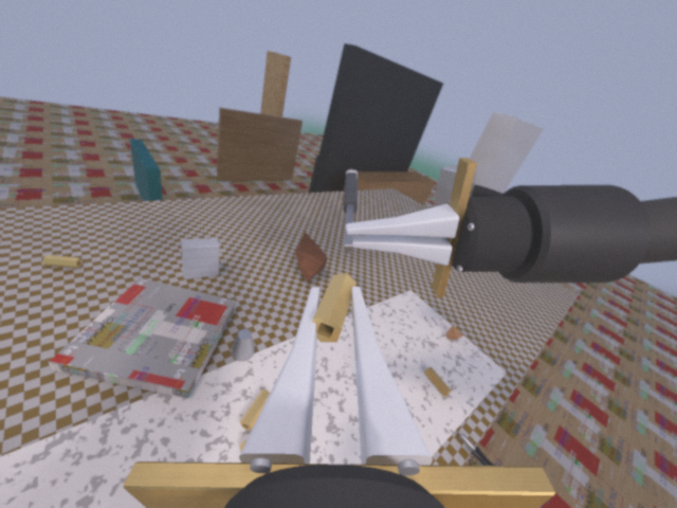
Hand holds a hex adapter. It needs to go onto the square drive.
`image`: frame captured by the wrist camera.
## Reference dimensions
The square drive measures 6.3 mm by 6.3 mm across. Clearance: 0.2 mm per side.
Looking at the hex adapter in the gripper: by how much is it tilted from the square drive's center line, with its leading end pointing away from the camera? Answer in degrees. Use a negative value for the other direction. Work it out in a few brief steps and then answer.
Leading end at (343,284)
30 mm back along its center line: (330,317)
If it were straight, that would be at (340,324)
The difference has a component of 4.5 px toward the camera
At about 1.57 px/mm, that's 4.5 / 1.57 = 2.9 mm
Its rear end leans asin(2.9 / 30) = 6° that way, so its leading end points away from the camera
Answer: 6
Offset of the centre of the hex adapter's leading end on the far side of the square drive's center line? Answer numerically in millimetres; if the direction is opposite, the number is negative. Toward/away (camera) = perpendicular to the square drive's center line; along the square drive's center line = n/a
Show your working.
Leading end at (343,284), square drive at (348,249)
Gap along the axis ≈ 44.3 mm
Pushed straight on, it lands at (345,244)
Its miss has a component of 4.3 px toward the camera
Scale that way ≈ 1.23 px/mm
Offset = 4.3 / 1.23 = 3.5 mm
Answer: -3.5
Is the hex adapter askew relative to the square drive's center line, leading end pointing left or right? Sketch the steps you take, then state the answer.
Leading end at (343,284)
30 mm back along its center line: (330,317)
If it were straight, that would be at (340,324)
The difference has a component of 11.0 px left
At about 2.16 px/mm, that's 11.0 / 2.16 = 5.1 mm
Its rear end leans asin(5.1 / 30) = 10° that way, so its leading end points right
Answer: Right
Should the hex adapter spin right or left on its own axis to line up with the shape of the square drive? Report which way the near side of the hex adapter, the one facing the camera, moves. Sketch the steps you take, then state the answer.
Across its leading end, its midline runs from (332,280) to (354,288)
Matched to the square drive, that would run from (331,282) to (355,285)
So it's rolled about 15° right
Answer: Left
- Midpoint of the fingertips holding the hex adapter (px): (335,293)
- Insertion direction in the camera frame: [0.08, -0.51, 0.86]
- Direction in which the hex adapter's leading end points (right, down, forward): [0.24, -0.40, 0.88]
